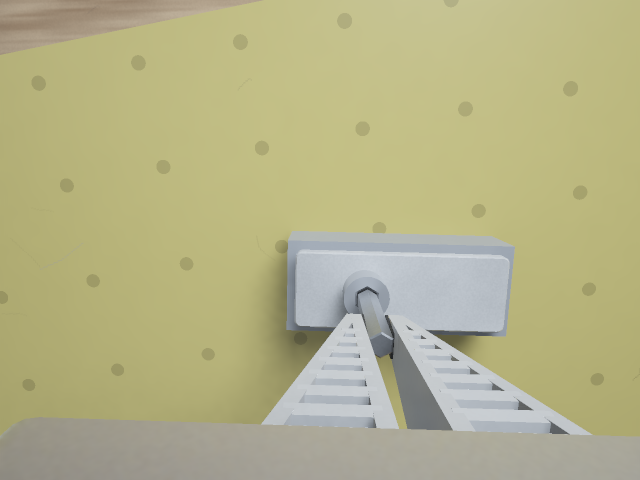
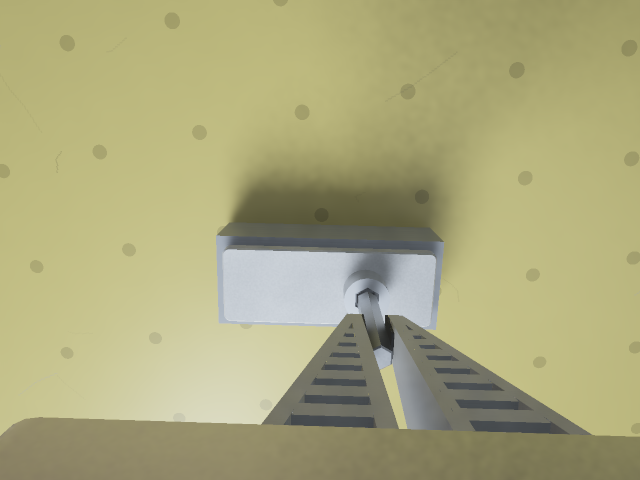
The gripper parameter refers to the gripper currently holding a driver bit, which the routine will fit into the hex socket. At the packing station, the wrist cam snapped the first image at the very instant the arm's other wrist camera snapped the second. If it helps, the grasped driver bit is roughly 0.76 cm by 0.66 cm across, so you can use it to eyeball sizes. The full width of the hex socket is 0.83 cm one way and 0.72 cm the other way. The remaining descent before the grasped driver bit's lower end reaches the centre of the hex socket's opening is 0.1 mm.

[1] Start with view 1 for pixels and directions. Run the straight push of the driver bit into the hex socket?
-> Yes. It's lined up and straight, so push it straight in.
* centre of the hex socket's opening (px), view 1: (366, 299)
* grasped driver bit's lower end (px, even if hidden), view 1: (366, 299)
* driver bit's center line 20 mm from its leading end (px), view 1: (372, 318)
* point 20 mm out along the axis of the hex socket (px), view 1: (372, 318)
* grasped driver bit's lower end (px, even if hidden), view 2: (366, 300)
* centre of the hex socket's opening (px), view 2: (367, 300)
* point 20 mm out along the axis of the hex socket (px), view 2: (372, 324)
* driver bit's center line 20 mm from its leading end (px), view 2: (372, 324)
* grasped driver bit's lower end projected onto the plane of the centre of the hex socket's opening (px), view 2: (366, 300)
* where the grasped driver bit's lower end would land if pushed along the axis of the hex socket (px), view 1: (366, 299)
